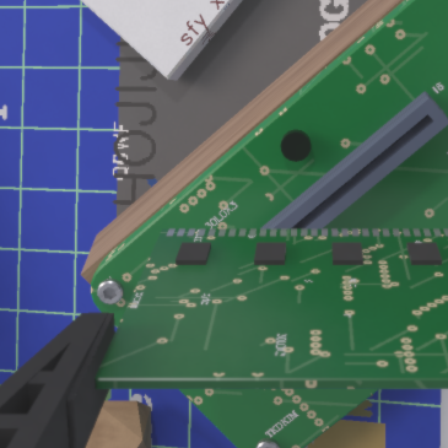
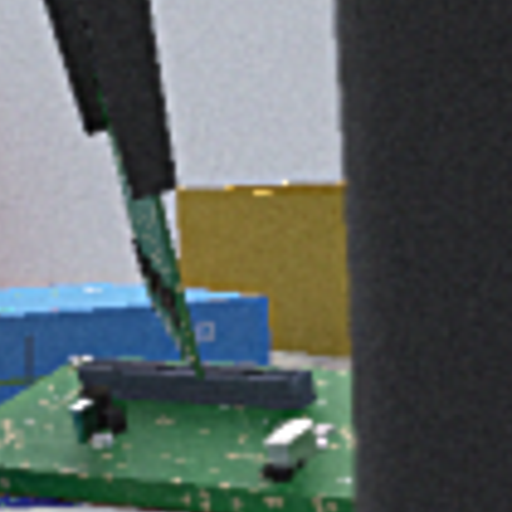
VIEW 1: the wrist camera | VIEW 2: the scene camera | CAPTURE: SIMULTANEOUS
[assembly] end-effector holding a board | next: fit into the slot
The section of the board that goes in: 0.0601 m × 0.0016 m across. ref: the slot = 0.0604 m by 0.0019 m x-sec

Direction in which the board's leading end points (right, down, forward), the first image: [0.00, -0.21, 0.98]
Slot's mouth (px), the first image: (317, 211)
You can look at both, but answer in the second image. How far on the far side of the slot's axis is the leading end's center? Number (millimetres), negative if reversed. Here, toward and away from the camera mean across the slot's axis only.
0.5
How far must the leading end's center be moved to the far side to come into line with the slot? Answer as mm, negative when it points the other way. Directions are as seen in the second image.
-0.5
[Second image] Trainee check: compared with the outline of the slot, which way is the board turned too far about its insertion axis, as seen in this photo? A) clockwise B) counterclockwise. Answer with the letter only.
A
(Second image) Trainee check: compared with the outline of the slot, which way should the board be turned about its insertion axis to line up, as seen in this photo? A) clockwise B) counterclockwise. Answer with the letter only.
B
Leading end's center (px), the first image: (314, 232)
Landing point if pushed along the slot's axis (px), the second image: (183, 370)
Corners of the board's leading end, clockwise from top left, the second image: (150, 306), (156, 304), (203, 375), (196, 377)
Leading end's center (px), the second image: (175, 339)
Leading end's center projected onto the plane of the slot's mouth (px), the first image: (314, 218)
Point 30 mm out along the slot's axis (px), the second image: (160, 247)
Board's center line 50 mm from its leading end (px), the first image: (314, 358)
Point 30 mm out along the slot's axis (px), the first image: (318, 270)
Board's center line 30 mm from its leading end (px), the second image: (146, 216)
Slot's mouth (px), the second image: (190, 369)
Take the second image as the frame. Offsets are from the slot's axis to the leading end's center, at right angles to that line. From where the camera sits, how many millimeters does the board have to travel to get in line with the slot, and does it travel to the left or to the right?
1.6 mm, to the right
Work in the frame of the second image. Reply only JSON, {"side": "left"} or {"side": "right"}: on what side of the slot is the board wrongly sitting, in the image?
{"side": "left"}
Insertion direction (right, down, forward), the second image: [0.21, 0.90, 0.37]
